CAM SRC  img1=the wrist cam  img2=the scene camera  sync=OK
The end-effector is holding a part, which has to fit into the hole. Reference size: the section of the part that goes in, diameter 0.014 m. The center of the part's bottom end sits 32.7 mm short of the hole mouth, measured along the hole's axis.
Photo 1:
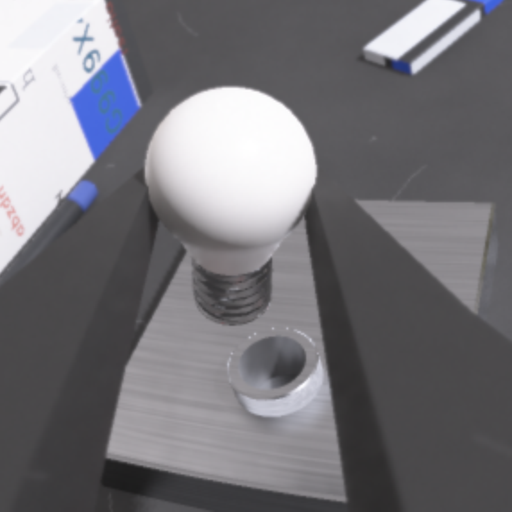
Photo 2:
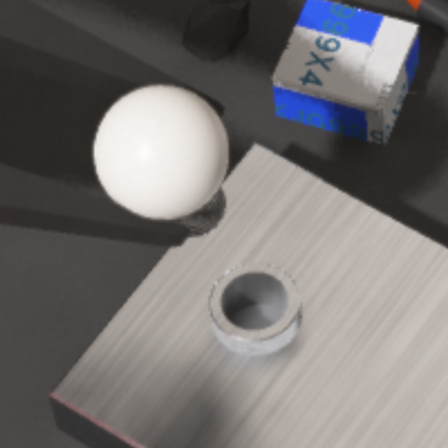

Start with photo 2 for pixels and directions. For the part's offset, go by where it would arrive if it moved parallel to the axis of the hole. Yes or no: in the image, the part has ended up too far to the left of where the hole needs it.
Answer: Yes
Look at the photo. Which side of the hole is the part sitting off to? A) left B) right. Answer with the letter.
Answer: A
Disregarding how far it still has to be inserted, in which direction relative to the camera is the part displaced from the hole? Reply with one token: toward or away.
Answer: away
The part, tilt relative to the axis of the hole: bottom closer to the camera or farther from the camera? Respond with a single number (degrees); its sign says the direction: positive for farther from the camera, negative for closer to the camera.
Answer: 11
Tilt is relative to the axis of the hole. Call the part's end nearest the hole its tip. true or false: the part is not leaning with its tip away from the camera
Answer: false
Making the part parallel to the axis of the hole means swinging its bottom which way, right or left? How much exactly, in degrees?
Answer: left, 9°
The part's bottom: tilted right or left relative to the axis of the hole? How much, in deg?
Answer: right, 9°
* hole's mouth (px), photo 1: (272, 362)
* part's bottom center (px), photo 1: (232, 297)
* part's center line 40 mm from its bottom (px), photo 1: (229, 122)
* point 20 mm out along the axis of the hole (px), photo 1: (250, 300)
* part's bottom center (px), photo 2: (194, 207)
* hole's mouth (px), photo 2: (254, 300)
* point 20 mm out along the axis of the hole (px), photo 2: (248, 251)
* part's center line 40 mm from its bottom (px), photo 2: (149, 133)
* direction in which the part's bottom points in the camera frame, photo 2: [0.18, 0.40, 0.90]
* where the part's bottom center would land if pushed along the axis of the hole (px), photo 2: (207, 289)
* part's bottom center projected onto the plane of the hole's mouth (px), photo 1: (271, 402)
